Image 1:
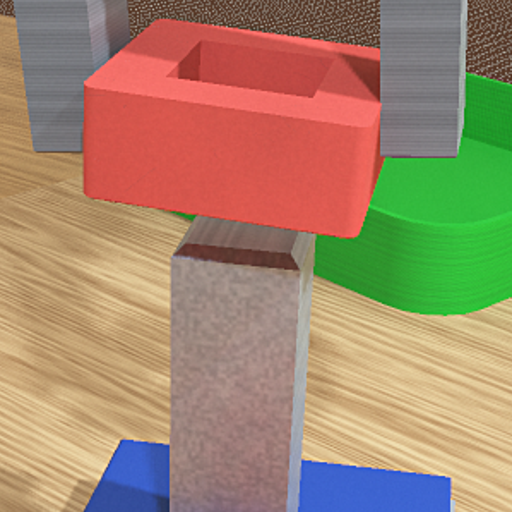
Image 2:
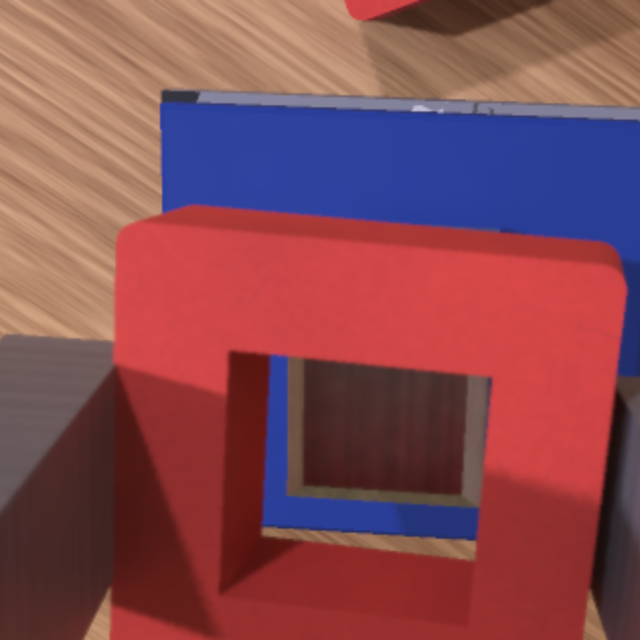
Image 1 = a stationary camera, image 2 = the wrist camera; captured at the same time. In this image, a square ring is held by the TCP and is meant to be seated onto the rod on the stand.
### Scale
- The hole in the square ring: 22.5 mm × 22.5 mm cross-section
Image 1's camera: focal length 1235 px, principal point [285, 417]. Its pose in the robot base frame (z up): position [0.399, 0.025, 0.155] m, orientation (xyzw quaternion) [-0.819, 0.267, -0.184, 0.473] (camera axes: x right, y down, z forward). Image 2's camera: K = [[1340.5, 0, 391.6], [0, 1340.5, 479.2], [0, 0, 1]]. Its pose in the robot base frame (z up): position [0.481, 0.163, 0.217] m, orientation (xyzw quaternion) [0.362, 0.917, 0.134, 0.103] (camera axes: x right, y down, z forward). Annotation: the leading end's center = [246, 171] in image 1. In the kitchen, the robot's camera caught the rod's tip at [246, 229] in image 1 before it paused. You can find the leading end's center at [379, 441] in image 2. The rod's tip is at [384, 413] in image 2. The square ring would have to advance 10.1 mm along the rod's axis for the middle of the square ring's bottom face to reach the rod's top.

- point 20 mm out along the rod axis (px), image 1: [250, 111]
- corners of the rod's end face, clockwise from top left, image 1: [206, 208], [304, 217], [290, 253], [185, 243]
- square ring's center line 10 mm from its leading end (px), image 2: [363, 468]
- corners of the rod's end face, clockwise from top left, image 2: [304, 328], [470, 337], [462, 495], [302, 485]
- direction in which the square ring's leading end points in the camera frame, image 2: [0.14, -0.28, 0.95]
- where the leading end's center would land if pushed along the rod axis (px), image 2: [388, 413]
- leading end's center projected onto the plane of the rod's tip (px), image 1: [244, 229]
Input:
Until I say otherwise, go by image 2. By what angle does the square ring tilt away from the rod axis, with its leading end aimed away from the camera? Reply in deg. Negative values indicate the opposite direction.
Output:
1
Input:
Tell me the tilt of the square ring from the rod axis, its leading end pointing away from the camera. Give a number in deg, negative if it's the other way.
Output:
1
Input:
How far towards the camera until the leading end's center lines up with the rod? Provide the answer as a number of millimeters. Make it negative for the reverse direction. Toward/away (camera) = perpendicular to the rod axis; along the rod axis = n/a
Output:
-0.2
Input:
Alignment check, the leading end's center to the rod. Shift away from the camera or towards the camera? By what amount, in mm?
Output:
0.2 mm away
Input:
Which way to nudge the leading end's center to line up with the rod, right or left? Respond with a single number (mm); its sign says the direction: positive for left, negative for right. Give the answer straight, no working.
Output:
0.4
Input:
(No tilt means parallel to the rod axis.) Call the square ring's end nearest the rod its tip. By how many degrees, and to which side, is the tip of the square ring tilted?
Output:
3° to the right
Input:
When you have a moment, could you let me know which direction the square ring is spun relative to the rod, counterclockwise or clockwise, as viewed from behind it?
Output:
Clockwise
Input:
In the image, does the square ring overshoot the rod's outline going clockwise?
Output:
Yes.
